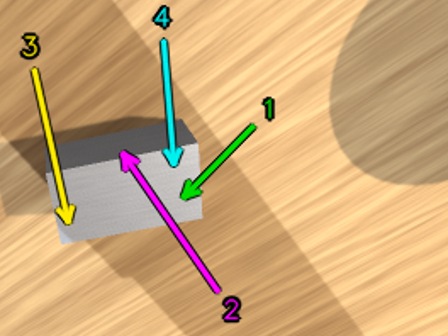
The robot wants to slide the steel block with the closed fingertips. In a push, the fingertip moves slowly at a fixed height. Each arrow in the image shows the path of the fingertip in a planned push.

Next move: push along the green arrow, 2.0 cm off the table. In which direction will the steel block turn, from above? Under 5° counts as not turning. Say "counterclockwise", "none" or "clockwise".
clockwise
